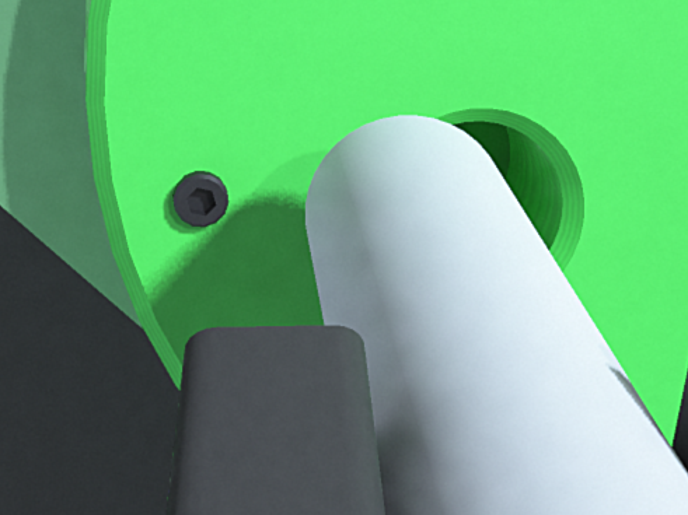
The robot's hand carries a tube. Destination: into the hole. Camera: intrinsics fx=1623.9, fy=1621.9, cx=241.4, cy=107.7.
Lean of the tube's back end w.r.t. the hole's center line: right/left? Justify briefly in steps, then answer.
Tip at (405, 212)
30 mm back along its center line: (472, 385)
If it were straight, that would be at (516, 381)
The difference has a component of 43.3 px left
At about 18.66 px/mm, that's 43.3 / 18.66 = 2.3 mm
Its back end leans asin(2.3 / 30) = 4° that way, so its tip points right
Answer: Left

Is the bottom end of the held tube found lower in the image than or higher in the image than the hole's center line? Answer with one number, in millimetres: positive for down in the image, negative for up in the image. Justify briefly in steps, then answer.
Tip at (405, 212), hole at (476, 215)
Gap along the axis ≈ 10.0 mm
Pushed straight in, it lands at (379, 173)
Its miss has a component of 44.7 px up in the image
Scale that way ≈ 12.46 px/mm
Offset = 44.7 / 12.46 = 3.6 mm
Answer: -3.6

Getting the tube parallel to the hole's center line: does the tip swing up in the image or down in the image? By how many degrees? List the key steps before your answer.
Tip at (405, 212)
30 mm back along its center line: (472, 385)
If it were straight, that would be at (516, 381)
The difference has a component of 2.8 px down in the image
At about 17.71 px/mm, that's 2.8 / 17.71 = 0.2 mm
Its back end leans asin(0.2 / 30) = 0° that way
Answer: 0°
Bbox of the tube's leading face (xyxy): [305, 116, 504, 306]
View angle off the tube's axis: 19°
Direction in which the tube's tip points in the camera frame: [-0.02, -0.24, 0.97]
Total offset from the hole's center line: 8.4 mm
